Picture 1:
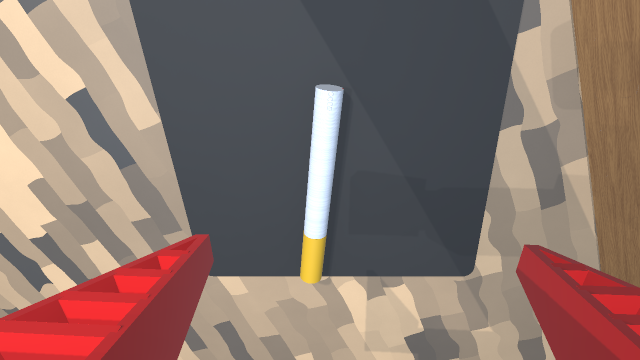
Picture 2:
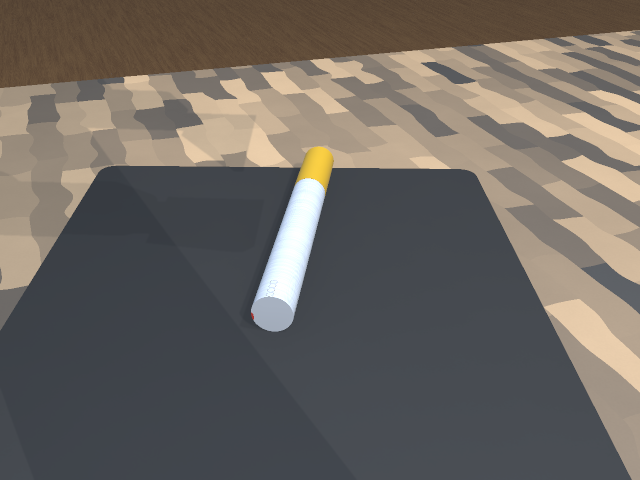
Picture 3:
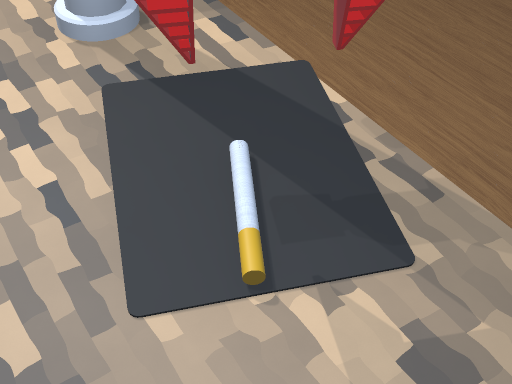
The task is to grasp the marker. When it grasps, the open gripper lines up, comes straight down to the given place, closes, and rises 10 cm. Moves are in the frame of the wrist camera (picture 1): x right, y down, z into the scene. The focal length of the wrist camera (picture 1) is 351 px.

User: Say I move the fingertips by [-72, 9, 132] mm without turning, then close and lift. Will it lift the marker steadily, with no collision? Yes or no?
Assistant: No

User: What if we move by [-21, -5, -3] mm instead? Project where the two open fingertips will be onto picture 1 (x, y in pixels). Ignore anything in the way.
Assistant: [143, 234] and [457, 244]
